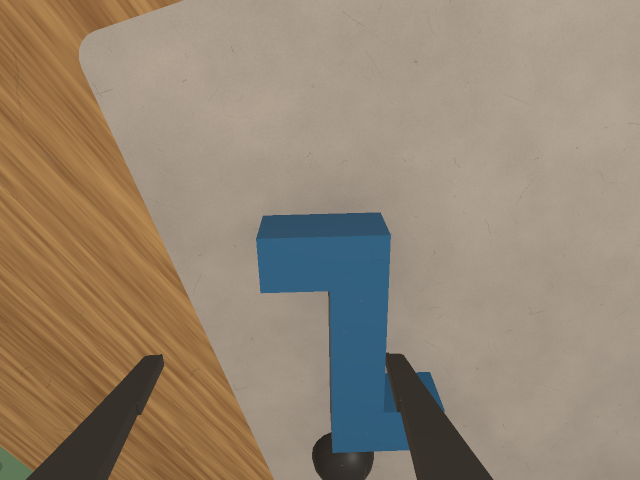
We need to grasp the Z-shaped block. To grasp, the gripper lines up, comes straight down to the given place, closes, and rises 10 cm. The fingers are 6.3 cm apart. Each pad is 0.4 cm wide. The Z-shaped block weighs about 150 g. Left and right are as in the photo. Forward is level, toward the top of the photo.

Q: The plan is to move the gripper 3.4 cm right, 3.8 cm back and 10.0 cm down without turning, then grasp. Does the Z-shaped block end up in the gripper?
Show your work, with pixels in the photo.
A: Open fingertips: (295, 300) and (415, 299)
Their height above the table: 1.0 cm
Way in: clear.
The fingers overlap it by 2.1 cm from their tips.
Width at the pads: 2.6 cm
Once gripped, the pads press on it head-on.
Weight: about 150 g
Center of mass: (355, 337), 2.0 cm horizontally from the middle of where it's gripped
The pads can hold that.
Answer: Yes

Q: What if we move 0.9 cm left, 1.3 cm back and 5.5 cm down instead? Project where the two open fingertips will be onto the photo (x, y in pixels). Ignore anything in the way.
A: (186, 303) and (341, 302)

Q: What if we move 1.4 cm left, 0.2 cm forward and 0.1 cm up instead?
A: (109, 355) and (335, 354)
